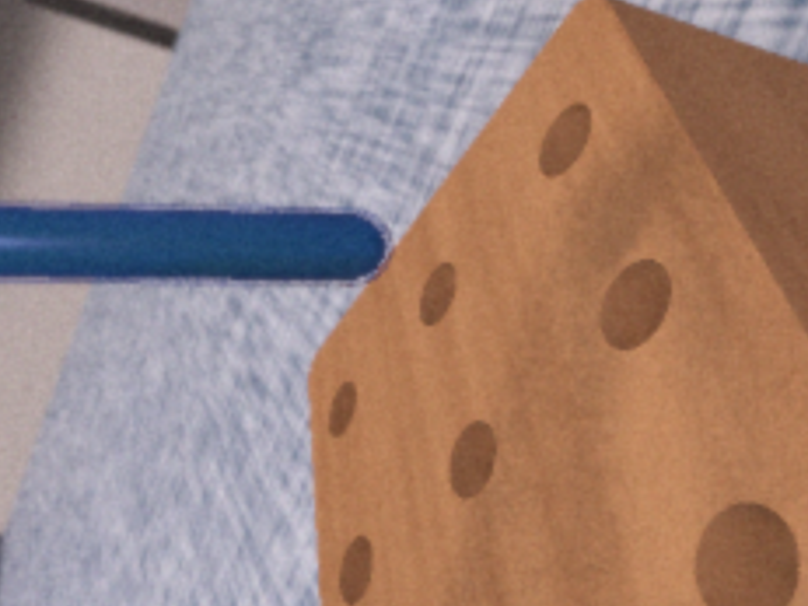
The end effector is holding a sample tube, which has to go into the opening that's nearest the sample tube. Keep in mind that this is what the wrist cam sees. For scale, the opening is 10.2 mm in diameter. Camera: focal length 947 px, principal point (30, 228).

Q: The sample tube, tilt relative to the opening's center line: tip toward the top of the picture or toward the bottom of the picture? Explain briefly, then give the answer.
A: Tip at (388, 247)
30 mm back along its center line: (121, 243)
If it were straight, that would be at (131, 162)
The difference has a component of 79.2 px toward the bottom of the picture
At about 9.27 px/mm, that's 79.2 / 9.27 = 8.5 mm
Its back end leans asin(8.5 / 30) = 16° that way, so its tip points toward the top of the picture
So: up
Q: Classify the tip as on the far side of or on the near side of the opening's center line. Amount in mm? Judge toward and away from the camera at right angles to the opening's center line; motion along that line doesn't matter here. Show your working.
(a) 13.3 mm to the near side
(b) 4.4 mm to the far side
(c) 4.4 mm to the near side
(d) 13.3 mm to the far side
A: Tip at (388, 247), opening at (634, 304)
Gap along the axis ≈ 25.3 mm
Pushed straight in, it lands at (600, 317)
Its miss has a component of 26.3 px to the far side
Scale that way ≈ 5.97 px/mm
Offset = 26.3 / 5.97 = 4.4 mm
So: b
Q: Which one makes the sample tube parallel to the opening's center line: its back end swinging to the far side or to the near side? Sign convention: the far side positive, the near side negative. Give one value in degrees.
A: +6
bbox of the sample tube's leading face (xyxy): [380, 229, 397, 265]
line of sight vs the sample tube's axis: 63 degrees
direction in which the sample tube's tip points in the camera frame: [0.99, 0.02, 0.11]
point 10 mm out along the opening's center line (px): (547, 275)
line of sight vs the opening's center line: 56 degrees
